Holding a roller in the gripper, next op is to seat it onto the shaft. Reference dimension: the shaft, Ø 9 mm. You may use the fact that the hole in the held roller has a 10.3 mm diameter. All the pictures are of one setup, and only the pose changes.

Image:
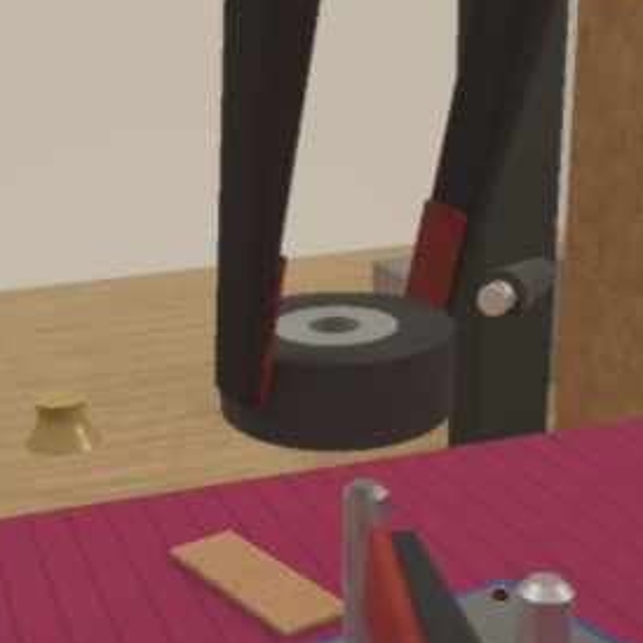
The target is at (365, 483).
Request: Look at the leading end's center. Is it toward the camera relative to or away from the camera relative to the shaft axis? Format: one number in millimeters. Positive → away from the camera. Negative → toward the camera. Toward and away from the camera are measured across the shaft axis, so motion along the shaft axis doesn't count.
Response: 6.4
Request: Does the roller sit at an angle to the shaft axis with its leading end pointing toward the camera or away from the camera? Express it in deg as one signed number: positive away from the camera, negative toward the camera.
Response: 2
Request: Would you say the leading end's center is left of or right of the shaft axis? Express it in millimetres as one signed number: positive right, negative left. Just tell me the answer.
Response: -5.7
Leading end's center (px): (335, 407)
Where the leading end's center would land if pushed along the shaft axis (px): (335, 470)
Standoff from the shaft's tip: 13.7 mm

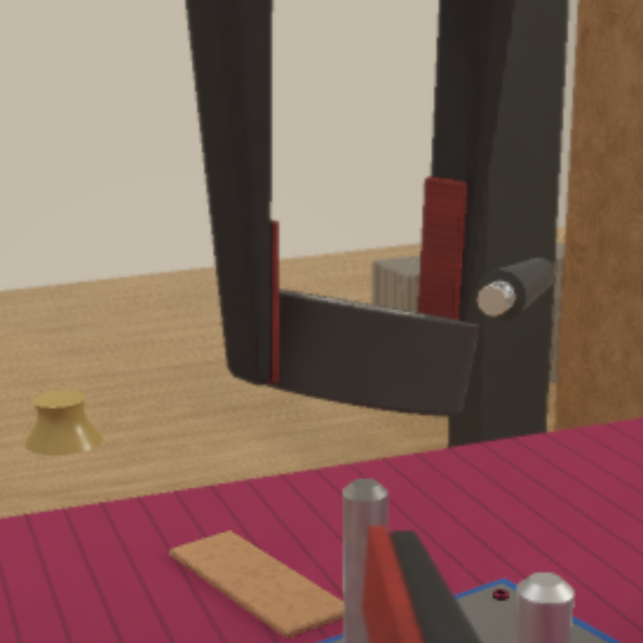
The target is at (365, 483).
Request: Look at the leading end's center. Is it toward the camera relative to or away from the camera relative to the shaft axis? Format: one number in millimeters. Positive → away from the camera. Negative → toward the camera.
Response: 4.3
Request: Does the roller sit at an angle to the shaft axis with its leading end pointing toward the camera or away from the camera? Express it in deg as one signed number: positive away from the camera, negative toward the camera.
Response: -13
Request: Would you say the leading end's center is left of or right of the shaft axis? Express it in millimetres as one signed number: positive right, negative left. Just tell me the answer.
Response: -3.8
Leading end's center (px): (344, 391)
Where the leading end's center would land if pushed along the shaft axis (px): (345, 474)
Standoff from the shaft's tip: 17.6 mm

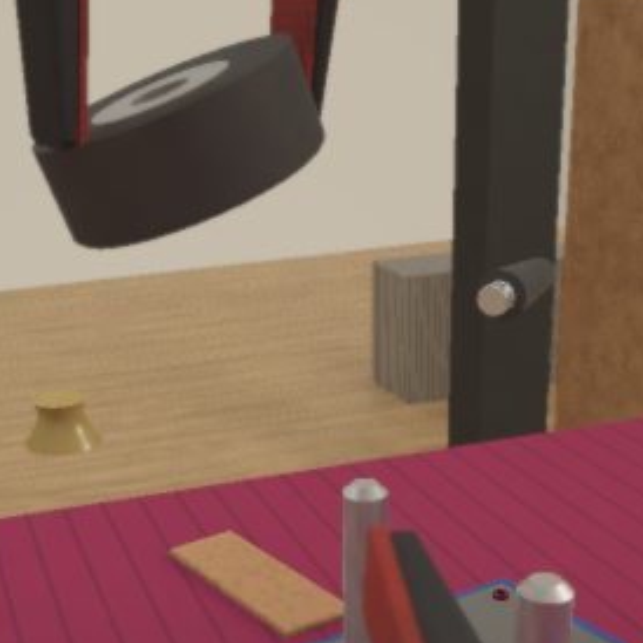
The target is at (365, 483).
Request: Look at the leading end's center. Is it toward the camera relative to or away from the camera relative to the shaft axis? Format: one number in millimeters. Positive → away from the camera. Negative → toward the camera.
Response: -16.8
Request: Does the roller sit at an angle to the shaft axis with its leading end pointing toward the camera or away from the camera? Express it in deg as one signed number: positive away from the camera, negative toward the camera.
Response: 6
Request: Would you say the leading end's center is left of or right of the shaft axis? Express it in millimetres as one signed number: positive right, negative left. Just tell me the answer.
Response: -28.6
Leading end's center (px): (198, 188)
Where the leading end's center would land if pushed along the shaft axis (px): (215, 522)
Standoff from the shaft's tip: 61.5 mm

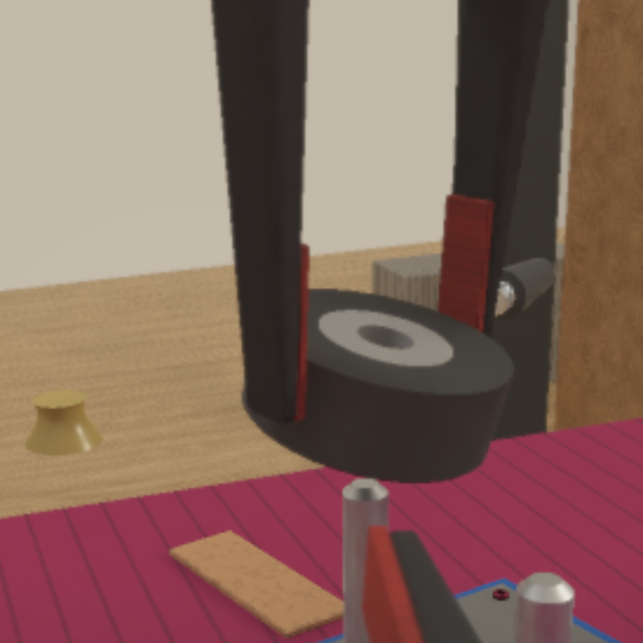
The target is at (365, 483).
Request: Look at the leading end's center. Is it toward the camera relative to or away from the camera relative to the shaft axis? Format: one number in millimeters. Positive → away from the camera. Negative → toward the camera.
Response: -11.7
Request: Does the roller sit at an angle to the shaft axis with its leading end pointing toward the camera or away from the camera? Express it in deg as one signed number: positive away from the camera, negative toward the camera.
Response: 4
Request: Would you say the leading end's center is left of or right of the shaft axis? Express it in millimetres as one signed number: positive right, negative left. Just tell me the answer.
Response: -0.4
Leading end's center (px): (362, 422)
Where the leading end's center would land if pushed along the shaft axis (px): (363, 507)
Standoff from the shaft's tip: 17.1 mm
